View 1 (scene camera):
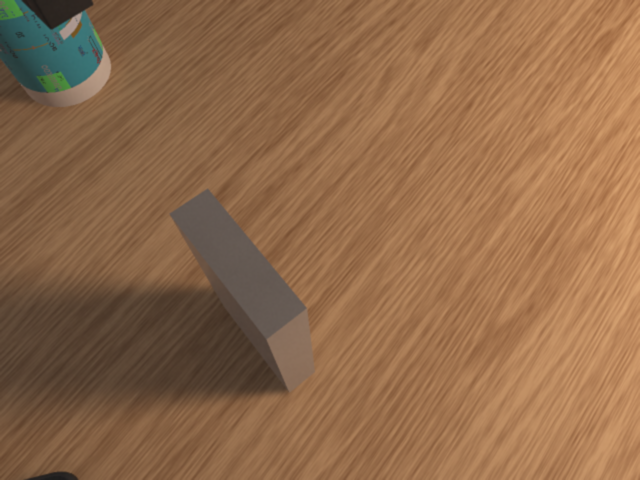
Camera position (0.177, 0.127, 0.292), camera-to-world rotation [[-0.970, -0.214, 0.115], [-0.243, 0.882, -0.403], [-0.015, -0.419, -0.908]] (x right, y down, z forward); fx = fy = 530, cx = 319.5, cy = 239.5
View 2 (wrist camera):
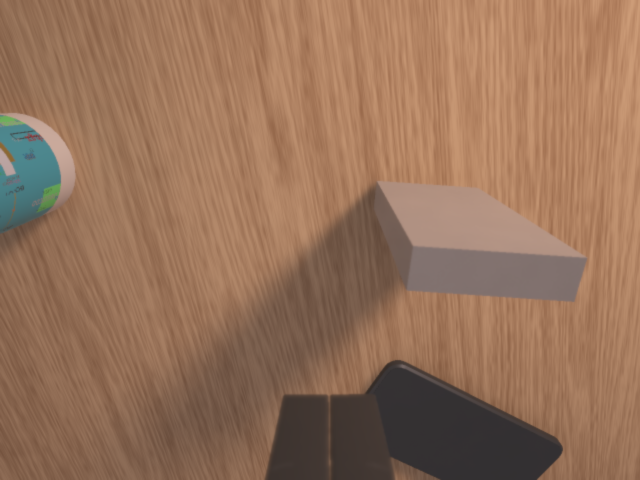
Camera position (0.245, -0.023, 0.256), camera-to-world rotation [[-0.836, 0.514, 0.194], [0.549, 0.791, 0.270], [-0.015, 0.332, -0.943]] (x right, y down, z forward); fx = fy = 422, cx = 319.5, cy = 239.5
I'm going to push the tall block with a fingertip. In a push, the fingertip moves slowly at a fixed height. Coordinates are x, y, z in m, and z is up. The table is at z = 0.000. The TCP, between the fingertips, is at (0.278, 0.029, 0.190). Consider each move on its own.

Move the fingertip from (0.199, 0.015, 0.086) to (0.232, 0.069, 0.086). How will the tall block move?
It starts to tip over.

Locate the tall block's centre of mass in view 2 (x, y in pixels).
(451, 226)

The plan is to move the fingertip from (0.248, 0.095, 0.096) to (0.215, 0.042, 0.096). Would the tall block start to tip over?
Yes.
